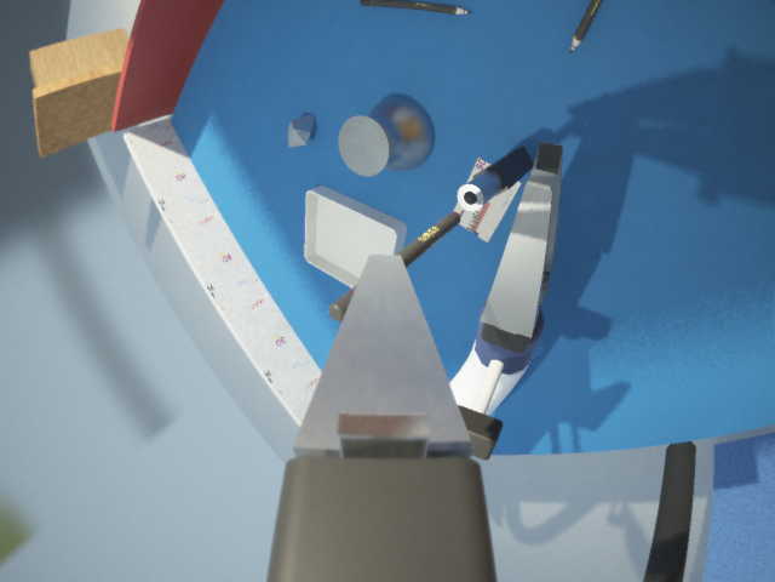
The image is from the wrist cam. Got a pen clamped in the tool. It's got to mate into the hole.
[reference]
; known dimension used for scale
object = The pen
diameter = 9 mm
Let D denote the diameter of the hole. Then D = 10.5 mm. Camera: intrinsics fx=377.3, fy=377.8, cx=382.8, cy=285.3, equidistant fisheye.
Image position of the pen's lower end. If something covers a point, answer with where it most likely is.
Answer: x=463, y=210
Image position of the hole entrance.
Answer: x=470, y=198
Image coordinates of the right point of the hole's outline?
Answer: x=476, y=199
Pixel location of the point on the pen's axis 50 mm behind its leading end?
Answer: x=430, y=237
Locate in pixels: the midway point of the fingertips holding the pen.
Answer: x=384, y=268
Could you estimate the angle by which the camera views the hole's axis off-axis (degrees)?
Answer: 29°
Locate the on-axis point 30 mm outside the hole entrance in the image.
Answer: x=453, y=211
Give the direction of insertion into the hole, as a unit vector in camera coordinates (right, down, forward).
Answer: [0.56, -0.47, 0.68]
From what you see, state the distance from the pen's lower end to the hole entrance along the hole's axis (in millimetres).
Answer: 14.6 mm
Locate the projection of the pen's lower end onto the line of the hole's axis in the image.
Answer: x=462, y=204
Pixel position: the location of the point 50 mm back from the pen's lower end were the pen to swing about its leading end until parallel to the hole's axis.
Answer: x=430, y=237
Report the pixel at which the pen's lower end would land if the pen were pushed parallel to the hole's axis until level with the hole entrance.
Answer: x=471, y=204
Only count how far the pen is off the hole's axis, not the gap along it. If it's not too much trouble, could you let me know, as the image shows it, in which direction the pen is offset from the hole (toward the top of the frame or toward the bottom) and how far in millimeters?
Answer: Toward the bottom of the frame, 4.9 mm
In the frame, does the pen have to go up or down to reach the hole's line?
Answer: It has to go up in the frame.
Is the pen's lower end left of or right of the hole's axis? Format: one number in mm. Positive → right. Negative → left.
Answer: 1.4
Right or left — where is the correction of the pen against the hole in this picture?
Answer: Left
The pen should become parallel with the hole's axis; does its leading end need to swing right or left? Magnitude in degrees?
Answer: 0°
